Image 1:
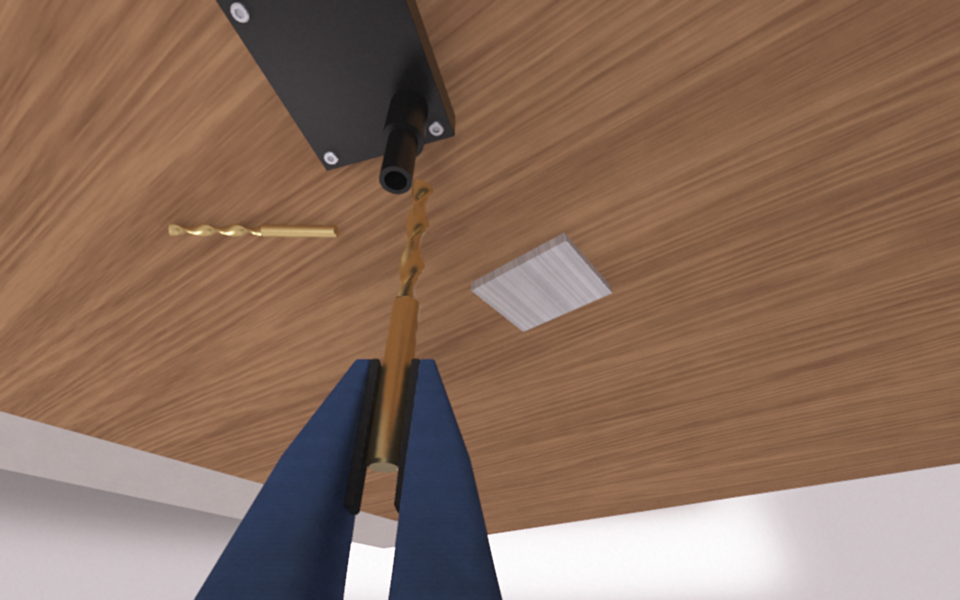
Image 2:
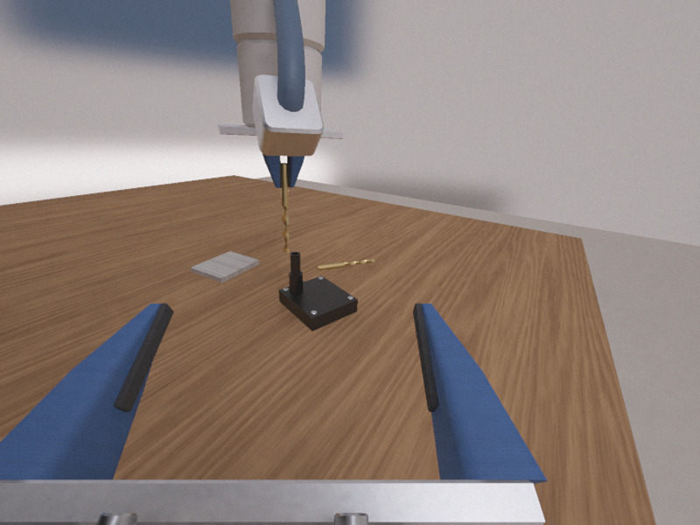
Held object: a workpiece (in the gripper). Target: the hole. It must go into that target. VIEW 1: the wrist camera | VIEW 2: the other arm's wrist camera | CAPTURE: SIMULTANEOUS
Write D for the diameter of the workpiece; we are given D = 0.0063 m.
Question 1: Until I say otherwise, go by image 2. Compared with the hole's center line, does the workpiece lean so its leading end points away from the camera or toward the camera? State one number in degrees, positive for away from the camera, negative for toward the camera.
1
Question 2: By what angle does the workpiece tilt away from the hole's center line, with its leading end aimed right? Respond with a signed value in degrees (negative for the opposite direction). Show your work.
Leading end at [286, 252]
50 mm back along its center line: [284, 201]
If it were straight, that would be at [284, 201]
The difference has a component of 0.8 px right
At about 1.13 px/mm, that's 0.8 / 1.13 = 0.7 mm
Its rear end leans asin(0.7 / 50) = 1° that way, so its leading end points left
Answer: -1
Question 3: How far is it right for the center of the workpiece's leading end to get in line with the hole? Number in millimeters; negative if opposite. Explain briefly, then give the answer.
Leading end at [286, 252], hole at [295, 253]
Gap along the axis ≈ 3.0 mm
Pushed straight in, it lands at [286, 254]
Its miss has a component of 8.7 px left
Scale that way ≈ 1.04 px/mm
Offset = 8.7 / 1.04 = 8.4 mm
Answer: 8.4
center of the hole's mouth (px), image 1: [395, 180]
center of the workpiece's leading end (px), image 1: [423, 185]
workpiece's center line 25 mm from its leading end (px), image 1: [415, 242]
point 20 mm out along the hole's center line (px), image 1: [387, 224]
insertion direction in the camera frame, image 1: [-0.01, -0.78, 0.63]
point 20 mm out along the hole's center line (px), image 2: [294, 234]
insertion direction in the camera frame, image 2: [-0.05, 0.91, 0.42]
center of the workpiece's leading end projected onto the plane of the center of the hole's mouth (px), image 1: [424, 179]
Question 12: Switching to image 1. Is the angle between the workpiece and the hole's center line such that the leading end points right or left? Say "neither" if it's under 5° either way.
neither
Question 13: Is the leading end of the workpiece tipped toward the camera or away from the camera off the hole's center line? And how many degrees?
away, 1°
